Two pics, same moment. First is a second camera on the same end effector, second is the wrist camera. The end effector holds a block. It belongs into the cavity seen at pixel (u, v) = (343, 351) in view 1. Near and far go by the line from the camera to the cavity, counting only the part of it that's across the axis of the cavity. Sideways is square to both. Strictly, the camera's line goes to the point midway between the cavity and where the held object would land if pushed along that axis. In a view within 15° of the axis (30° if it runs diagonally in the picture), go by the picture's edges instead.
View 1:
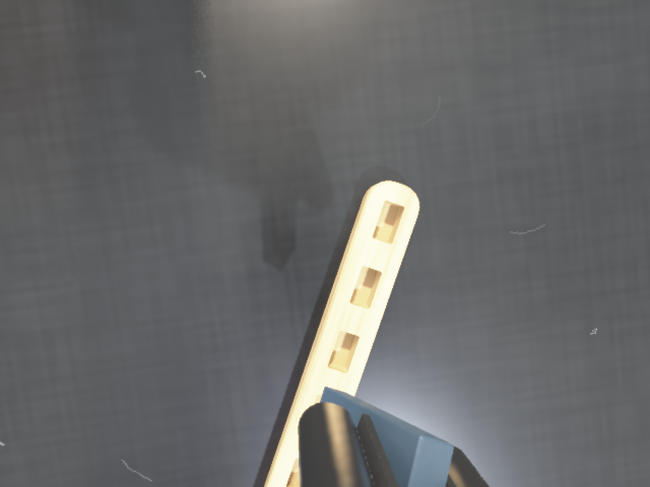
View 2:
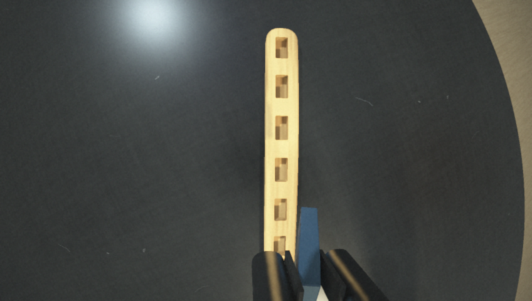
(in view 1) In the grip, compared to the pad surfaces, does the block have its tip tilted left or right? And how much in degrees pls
11° left

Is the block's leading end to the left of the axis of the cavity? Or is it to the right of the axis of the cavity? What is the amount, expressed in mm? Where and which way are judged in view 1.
11.9 mm left

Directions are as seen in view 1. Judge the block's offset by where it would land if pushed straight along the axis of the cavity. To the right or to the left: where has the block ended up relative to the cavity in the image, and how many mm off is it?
To the left, 11.9 mm

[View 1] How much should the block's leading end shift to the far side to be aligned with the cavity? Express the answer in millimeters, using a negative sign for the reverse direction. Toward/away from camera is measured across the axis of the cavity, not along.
-1.9

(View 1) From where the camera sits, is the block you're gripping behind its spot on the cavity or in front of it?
Behind

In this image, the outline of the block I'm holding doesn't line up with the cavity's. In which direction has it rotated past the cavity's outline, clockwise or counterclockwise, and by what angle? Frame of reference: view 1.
Clockwise, 2°.

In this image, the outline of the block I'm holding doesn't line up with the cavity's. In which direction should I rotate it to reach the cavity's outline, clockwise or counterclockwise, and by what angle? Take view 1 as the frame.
Counterclockwise, 2°.

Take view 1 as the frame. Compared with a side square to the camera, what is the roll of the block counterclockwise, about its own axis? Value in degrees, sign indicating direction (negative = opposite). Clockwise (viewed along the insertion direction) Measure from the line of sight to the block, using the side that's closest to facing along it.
16

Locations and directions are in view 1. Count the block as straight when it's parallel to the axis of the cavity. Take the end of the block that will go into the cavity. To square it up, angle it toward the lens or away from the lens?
Toward the lens

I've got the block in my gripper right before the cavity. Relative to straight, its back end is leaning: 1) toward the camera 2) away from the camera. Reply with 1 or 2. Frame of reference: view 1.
1
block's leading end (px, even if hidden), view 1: (328, 415)
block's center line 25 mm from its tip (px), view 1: (363, 440)
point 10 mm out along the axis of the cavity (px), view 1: (346, 359)
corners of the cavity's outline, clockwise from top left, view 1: (339, 330), (360, 336), (347, 373), (326, 367)
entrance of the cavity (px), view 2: (280, 209)
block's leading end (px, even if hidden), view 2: (307, 219)
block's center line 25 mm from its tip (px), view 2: (307, 250)
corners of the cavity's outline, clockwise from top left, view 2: (274, 198), (287, 198), (286, 220), (274, 221)
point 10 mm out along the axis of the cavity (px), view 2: (282, 214)
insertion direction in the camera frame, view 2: [-0.07, -0.06, 1.00]
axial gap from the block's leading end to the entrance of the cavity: 46.4 mm
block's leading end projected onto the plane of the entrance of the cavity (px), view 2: (292, 198)
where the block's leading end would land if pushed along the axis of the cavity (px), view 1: (318, 364)
